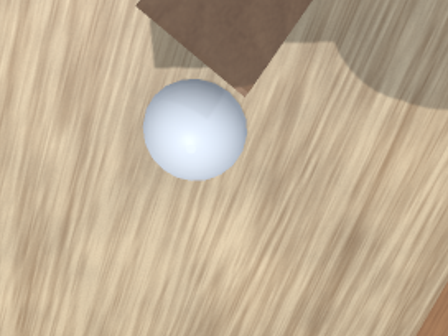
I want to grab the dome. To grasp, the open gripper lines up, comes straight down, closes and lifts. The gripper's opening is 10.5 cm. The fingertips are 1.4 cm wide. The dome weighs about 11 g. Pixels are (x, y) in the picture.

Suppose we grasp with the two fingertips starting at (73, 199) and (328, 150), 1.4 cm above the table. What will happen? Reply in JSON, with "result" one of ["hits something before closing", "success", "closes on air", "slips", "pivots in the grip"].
{"result": "slips"}
